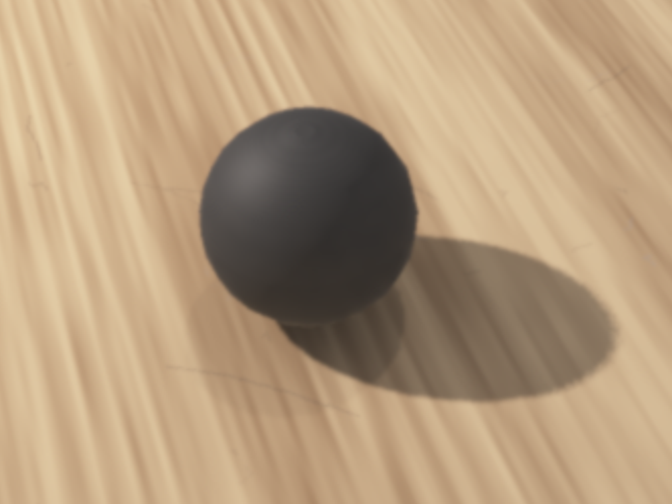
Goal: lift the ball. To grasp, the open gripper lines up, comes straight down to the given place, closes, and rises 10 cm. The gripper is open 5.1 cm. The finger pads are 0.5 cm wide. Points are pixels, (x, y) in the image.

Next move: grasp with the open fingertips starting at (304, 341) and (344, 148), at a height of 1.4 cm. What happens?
It's held firmly, and lifts cleanly.
